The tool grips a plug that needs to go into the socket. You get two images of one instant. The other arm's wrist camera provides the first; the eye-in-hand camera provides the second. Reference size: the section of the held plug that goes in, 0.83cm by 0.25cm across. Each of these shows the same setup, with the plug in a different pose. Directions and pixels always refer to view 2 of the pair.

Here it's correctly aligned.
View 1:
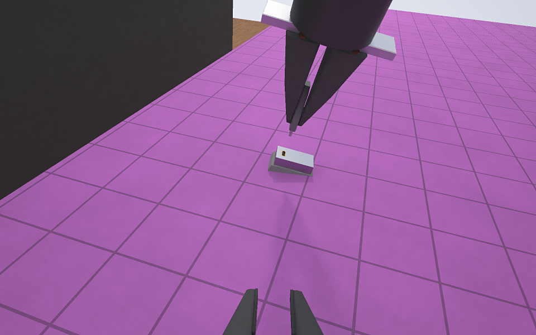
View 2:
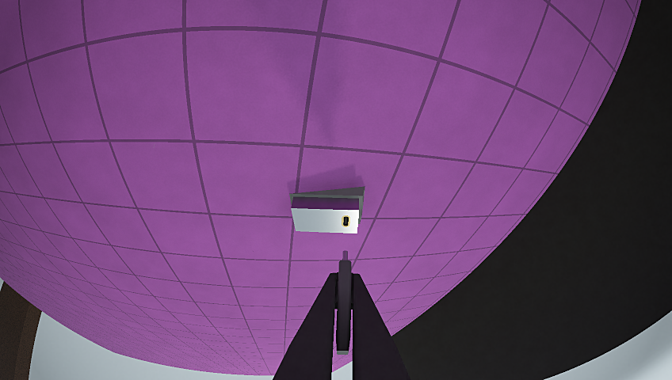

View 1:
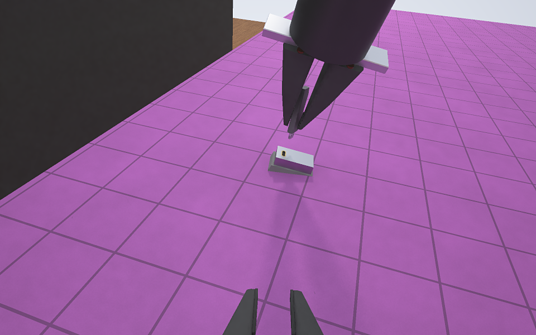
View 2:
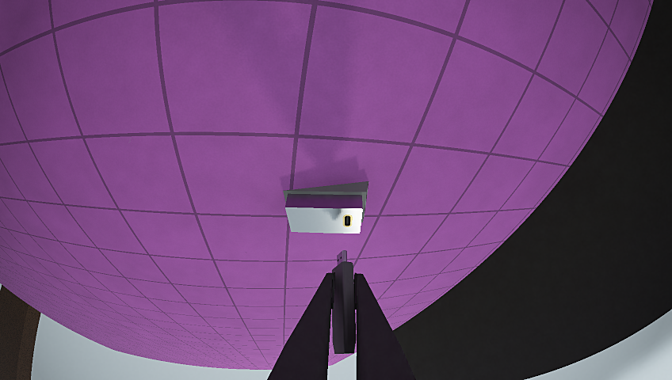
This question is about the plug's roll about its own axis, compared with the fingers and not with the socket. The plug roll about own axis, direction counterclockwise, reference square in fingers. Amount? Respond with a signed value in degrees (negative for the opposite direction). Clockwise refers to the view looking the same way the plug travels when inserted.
-24
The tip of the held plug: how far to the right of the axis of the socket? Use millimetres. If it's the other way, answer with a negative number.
-2.7
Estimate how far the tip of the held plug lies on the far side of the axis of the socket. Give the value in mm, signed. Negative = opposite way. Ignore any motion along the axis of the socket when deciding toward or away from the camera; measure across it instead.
10.7
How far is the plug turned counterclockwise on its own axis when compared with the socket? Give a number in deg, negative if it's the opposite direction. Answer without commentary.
-23
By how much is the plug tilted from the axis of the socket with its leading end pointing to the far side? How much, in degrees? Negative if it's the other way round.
-6
